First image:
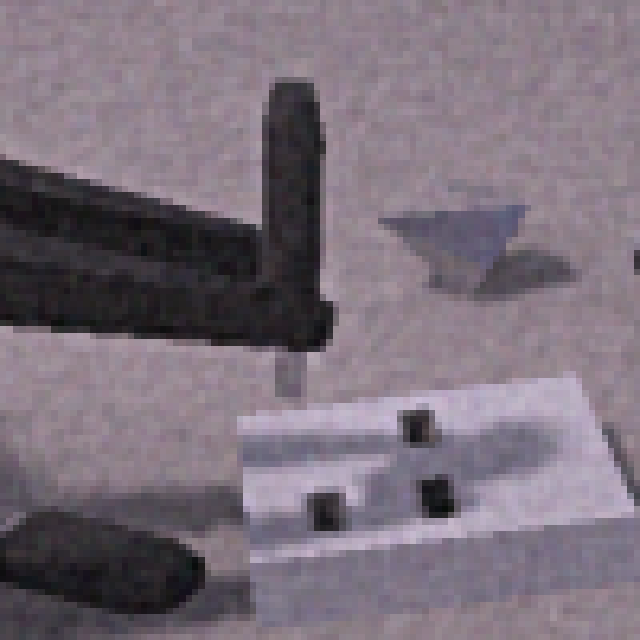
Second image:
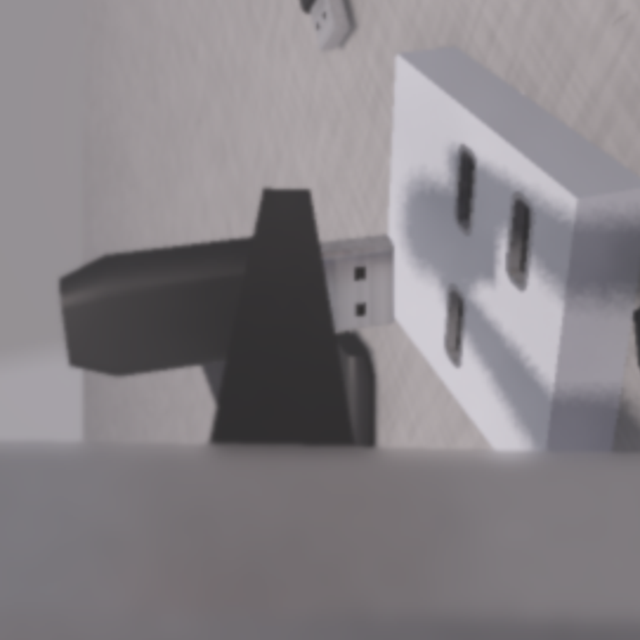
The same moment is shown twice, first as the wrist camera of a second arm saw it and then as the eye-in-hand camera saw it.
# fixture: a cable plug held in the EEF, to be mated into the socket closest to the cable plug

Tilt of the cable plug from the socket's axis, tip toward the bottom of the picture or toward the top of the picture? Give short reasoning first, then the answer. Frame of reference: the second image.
Tip at [391, 279]
30 mm back along its center line: [170, 308]
If it were straight, that would be at [175, 318]
The difference has a component of 10.7 px toward the top of the picture
At about 7.79 px/mm, that's 10.7 / 7.79 = 1.4 mm
Its rear end leans asin(1.4 / 30) = 3° that way, so its tip points toward the bottom of the picture
=> Down
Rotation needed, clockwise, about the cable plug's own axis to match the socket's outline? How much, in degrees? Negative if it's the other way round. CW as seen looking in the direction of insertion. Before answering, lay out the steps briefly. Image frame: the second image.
Across its tip, its midline runs from [391, 237] to [391, 319]
Matched to the socket, that would run from [391, 238] to [390, 318]
So it's rolled about 2° anticlockwise
=> 2
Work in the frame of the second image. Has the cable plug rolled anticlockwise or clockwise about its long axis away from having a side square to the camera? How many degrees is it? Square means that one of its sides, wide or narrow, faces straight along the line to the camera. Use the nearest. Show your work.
Across its tip, its midline runs from [391, 237] to [391, 319]
Square to the camera, that would run from [384, 232] to [397, 326]
So it's rolled about 32° clockwise
=> 32° clockwise
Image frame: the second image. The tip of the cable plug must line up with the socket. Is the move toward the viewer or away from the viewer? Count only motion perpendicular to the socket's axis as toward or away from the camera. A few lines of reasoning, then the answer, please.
The second image: tip at [391, 279], socket at [519, 241]
The first image: tip at [287, 385], socket at [326, 511]
Let g be the gap along the axis, d the offset away from the second image's camera, and s the offset downward in the second image
s ≈ 1.9 mm
In the second image it looks 17.9 mm out along the axis: 0.88 g + 0.47 d = 17.9
In the first image it looks -3.5 mm across the axis (right is positive): 0.82 d - 0.57 s = -3.5
Solving: g = 21.9 mm, d = -2.9 mm
=> Away
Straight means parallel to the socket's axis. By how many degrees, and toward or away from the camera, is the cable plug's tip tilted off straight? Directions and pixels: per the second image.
8 degrees, toward the camera.
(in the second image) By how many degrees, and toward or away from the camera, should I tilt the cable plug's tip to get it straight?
8 degrees, away from the camera.
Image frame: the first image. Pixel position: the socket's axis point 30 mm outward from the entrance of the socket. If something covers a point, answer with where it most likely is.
[305, 331]
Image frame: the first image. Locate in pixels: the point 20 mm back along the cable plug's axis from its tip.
[290, 255]
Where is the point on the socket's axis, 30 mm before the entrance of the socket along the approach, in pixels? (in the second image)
[325, 276]
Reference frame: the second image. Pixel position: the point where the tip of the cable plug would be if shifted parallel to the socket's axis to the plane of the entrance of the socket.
[532, 253]
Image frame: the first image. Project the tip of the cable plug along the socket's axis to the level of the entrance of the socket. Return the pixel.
[303, 514]
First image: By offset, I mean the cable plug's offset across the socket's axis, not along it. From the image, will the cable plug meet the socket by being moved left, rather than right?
No
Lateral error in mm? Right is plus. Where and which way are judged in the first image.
-3.5 mm
